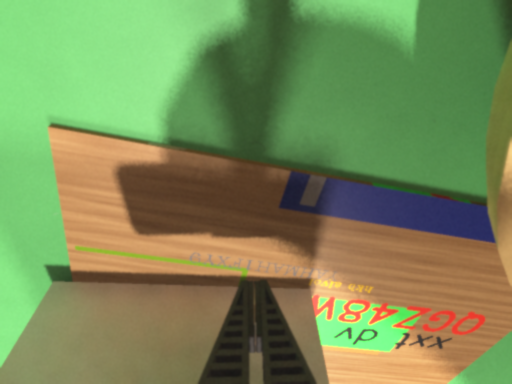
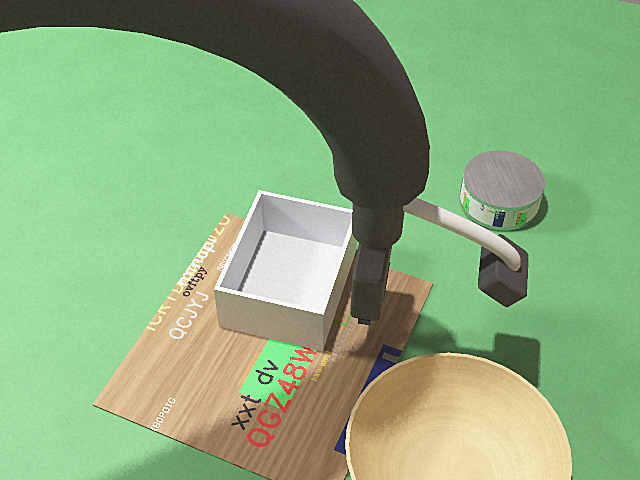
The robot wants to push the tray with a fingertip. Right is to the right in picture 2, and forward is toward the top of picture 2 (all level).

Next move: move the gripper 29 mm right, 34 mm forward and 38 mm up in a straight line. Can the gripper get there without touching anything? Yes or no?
Yes
